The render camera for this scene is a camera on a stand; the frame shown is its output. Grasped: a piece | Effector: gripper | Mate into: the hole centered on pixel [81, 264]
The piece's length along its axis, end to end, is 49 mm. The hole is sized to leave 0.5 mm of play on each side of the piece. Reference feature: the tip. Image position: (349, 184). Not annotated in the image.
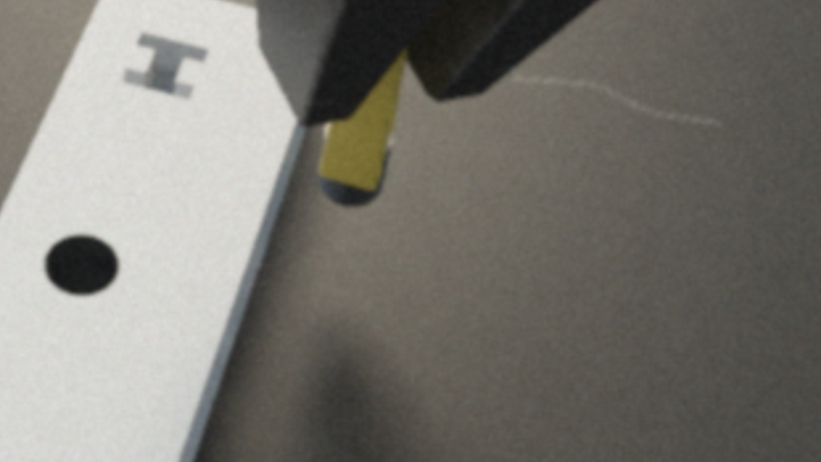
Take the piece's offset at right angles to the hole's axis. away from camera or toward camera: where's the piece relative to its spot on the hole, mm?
away from camera, 16.0 mm

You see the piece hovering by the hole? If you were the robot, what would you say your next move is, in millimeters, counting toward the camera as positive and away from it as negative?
+16.0 mm

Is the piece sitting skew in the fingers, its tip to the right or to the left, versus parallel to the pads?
right
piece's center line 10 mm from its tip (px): (360, 128)
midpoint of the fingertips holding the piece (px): (369, 72)
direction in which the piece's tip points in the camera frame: [-0.02, 0.72, 0.70]
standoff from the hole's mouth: 0.3 mm
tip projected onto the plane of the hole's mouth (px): (349, 186)
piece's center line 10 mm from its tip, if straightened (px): (360, 130)
